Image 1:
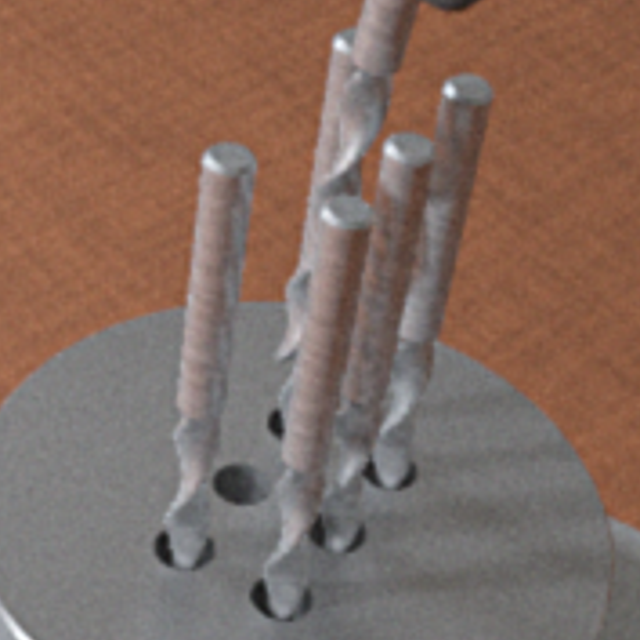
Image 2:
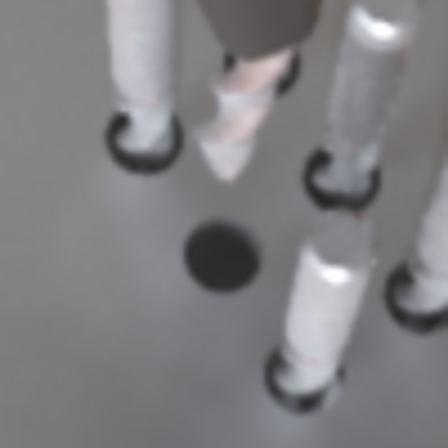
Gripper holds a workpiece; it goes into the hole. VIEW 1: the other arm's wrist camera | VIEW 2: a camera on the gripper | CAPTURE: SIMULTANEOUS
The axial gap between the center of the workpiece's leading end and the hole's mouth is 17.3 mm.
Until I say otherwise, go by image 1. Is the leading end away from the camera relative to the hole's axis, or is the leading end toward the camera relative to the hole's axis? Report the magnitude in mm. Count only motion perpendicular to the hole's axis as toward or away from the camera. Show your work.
Image 1: leading end at (292, 349), hole at (241, 484)
Image 2: leading end at (218, 153), hole at (223, 254)
Let g be the gap along the axis, d the offset away from image 1's camera, and s the offset to the right in image 1
s ≈ 3.2 mm
In image 1 it looks 14.4 mm out along the axis: 0.72 g + 0.69 d - 0.01 s = 14.4
In image 2 it looks -1.1 mm across the axis (right is positive): -0.9 d + 0.44 s = -1.1
Solving: g = 17.4 mm, d = 2.8 mm
Final answer: away, 2.8 mm
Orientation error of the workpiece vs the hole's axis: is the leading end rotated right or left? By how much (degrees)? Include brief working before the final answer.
Leading end at (292, 349)
30 mm back along its center line: (359, 117)
If it were straight, that would be at (331, 101)
The difference has a component of 30.0 px right
At about 10.79 px/mm, that's 30.0 / 10.79 = 2.8 mm
Its rear end leans asin(2.8 / 30) = 5° that way, so its leading end points left
Final answer: left, 5°
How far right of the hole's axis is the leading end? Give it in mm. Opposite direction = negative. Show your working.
Leading end at (292, 349), hole at (241, 484)
Gap along the axis ≈ 17.3 mm
Pushed straight in, it lands at (273, 471)
Its miss has a component of 29.2 px right
Scale that way ≈ 9.18 px/mm
Offset = 29.2 / 9.18 = 3.2 mm
Final answer: 3.2
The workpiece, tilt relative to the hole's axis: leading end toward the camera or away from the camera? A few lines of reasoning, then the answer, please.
Leading end at (292, 349)
30 mm back along its center line: (359, 117)
If it were straight, that would be at (331, 101)
The difference has a component of 9.6 px toward the camera
At about 6.17 px/mm, that's 9.6 / 6.17 = 1.6 mm
Its rear end leans asin(1.6 / 30) = 3° that way, so its leading end points away from the camera
Final answer: away
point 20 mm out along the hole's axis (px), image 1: (262, 342)
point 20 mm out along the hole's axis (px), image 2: (228, 197)
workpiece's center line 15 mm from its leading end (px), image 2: (242, 91)
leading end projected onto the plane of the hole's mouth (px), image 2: (214, 204)
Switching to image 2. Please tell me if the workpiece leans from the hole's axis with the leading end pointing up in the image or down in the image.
down
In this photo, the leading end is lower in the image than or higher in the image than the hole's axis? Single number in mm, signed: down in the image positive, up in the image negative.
-4.2
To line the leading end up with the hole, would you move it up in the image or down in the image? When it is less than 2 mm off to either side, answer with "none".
down
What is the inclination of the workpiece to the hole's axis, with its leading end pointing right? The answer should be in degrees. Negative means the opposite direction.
-5
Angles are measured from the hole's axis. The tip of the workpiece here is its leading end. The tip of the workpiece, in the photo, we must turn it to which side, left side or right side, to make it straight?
right
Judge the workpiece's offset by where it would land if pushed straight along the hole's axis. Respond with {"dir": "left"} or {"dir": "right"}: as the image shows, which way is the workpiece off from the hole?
{"dir": "left"}
